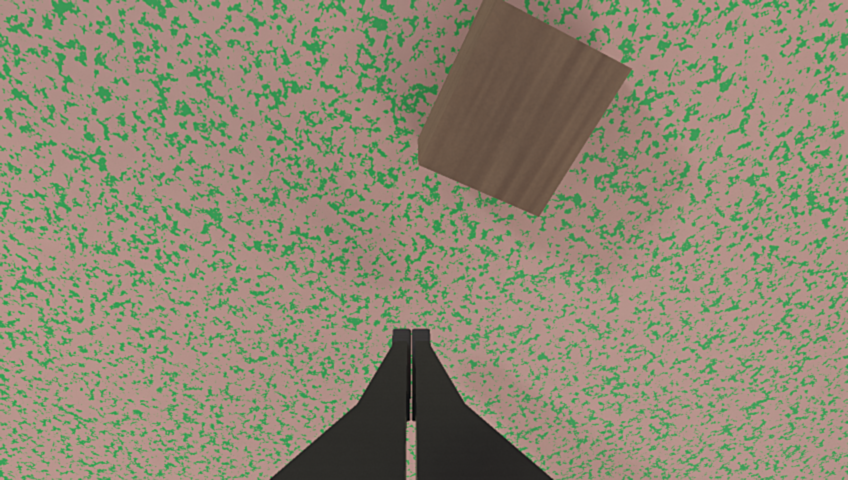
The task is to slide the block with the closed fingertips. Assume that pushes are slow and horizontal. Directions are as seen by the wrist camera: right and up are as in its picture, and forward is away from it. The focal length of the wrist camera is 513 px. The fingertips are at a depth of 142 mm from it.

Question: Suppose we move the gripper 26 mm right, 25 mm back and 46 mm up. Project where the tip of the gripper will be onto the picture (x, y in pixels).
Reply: (523, 162)

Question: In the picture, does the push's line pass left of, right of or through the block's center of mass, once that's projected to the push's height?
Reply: Right of it

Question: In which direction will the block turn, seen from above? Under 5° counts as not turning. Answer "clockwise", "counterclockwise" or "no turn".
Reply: counterclockwise
